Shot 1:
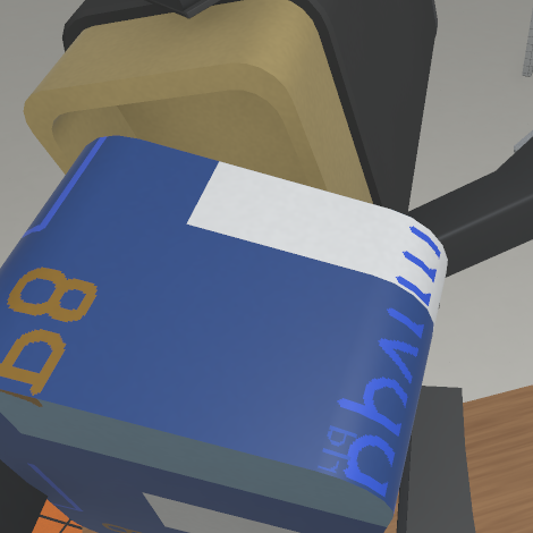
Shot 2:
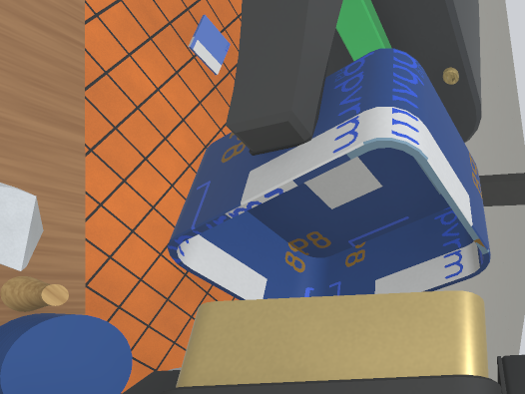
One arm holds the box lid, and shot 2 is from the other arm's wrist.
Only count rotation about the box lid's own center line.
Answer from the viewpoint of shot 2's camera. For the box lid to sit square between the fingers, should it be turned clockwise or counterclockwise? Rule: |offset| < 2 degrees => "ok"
clockwise

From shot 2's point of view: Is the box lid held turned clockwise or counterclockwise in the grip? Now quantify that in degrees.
counterclockwise, 10 degrees

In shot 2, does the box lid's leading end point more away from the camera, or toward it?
toward

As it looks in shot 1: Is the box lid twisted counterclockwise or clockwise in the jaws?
clockwise

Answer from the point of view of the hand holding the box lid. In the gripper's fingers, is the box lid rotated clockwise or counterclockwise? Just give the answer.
clockwise
